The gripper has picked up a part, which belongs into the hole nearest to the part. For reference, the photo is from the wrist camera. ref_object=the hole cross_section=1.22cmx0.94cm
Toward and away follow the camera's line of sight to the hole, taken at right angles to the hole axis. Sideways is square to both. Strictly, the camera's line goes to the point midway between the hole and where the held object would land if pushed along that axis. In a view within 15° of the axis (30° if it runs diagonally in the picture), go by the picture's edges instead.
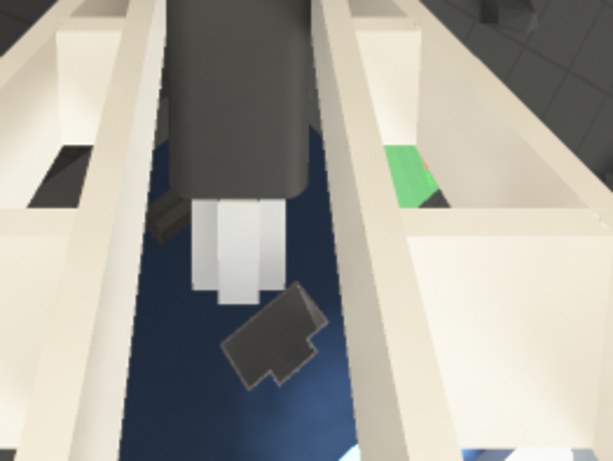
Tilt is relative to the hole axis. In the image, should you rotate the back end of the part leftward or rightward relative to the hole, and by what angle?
Leftward, 21°
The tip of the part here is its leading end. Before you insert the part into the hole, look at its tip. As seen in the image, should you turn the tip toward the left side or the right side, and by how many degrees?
The right side, 21 degrees
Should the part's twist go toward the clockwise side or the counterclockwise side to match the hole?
counterclockwise
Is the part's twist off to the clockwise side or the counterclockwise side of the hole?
clockwise
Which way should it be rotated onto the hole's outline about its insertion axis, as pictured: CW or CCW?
CCW
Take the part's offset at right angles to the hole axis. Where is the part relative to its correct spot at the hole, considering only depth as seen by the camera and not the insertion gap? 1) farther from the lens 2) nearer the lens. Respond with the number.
1
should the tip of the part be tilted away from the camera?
yes
